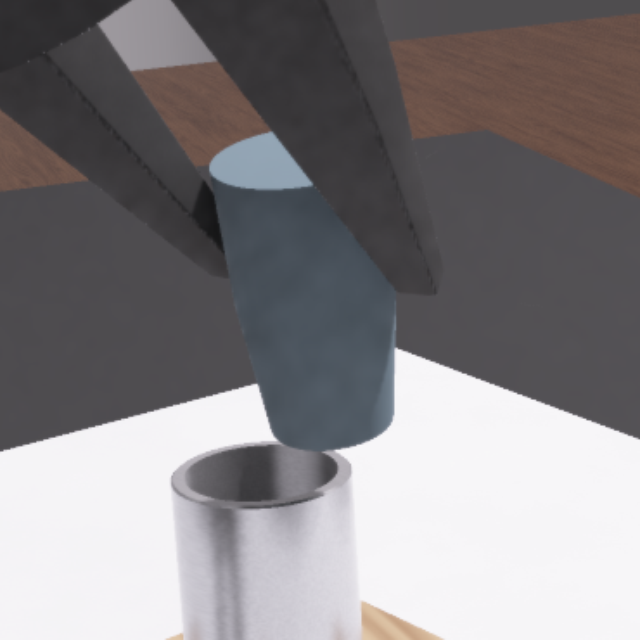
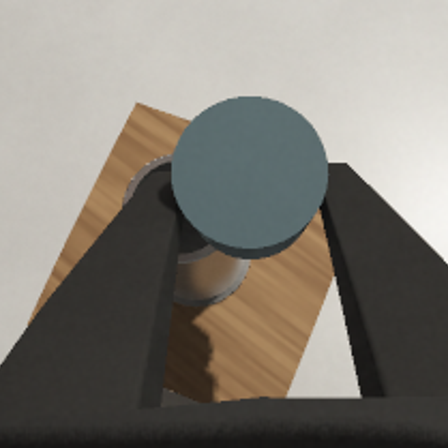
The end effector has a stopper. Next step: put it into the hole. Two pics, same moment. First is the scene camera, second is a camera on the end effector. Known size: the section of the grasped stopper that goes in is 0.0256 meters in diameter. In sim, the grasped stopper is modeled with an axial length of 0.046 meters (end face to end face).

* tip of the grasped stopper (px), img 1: x=332, y=421
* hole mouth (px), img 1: x=261, y=472
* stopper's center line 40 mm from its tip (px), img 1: x=301, y=190
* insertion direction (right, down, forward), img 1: [0.07, 0.97, 0.24]
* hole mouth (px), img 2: x=179, y=206
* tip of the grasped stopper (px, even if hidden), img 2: x=251, y=217
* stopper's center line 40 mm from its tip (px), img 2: x=249, y=177
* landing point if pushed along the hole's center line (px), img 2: x=253, y=235
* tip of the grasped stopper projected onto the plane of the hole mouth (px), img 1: x=337, y=504

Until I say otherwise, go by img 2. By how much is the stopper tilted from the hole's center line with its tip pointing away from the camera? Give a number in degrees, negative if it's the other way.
8

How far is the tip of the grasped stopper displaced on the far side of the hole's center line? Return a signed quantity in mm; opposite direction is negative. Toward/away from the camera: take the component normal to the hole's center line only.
-12.5

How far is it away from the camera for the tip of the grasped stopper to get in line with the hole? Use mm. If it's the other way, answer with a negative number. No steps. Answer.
12.5
